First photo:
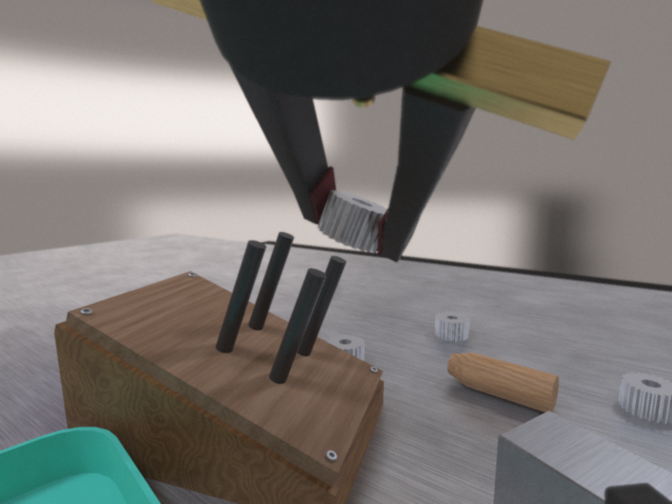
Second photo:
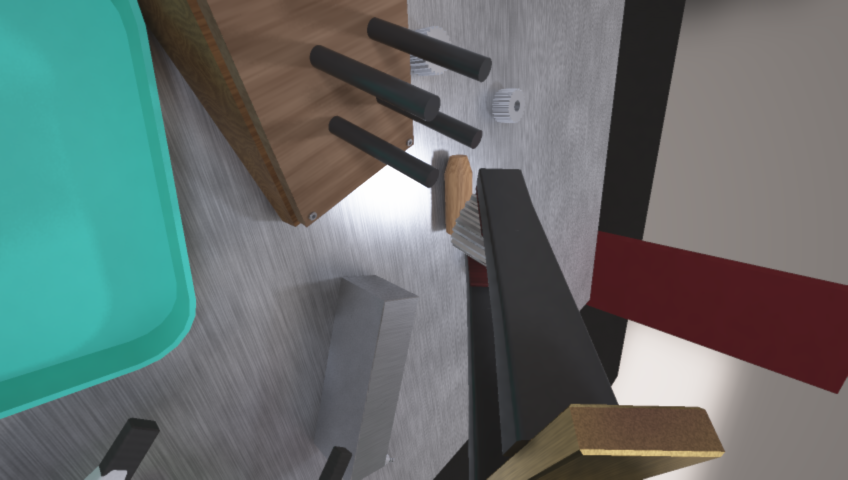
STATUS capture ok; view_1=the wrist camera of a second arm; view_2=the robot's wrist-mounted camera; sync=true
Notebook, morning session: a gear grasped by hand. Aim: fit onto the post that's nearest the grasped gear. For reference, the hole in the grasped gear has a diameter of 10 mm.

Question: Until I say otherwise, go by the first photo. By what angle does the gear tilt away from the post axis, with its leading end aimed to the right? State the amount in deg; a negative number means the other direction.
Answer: 0
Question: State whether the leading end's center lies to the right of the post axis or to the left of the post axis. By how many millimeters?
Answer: 7.9 mm right
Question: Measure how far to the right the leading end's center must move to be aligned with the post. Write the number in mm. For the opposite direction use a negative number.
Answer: -7.9
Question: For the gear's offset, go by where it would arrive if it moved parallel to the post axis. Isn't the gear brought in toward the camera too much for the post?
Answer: Yes
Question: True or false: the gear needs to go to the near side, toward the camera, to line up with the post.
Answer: False
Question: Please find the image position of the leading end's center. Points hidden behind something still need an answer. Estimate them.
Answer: (348, 237)
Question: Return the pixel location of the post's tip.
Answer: (317, 272)
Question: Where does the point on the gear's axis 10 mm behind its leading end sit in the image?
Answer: (356, 217)
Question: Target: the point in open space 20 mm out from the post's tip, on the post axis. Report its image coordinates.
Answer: (331, 234)
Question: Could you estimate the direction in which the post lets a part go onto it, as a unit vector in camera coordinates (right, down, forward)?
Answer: [-0.34, 0.90, 0.28]
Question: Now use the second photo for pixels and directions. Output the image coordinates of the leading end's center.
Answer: (471, 215)
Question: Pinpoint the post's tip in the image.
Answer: (432, 178)
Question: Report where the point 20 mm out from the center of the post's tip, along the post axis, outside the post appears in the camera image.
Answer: (470, 199)
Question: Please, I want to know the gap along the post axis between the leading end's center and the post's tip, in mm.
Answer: 21.9
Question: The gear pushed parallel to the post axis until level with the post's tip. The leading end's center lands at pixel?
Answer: (431, 192)
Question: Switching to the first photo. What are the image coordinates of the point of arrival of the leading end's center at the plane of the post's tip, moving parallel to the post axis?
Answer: (332, 280)
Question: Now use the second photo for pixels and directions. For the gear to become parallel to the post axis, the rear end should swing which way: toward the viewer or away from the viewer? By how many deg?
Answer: 0 degrees
